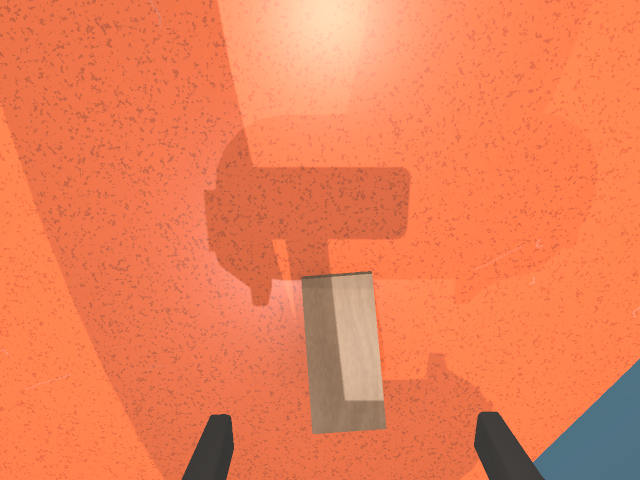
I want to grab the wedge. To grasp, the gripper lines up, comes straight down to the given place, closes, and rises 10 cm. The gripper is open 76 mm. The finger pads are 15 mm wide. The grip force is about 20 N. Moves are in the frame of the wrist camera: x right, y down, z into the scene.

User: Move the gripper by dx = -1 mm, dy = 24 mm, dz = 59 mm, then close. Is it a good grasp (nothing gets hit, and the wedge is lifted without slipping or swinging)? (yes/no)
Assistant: no
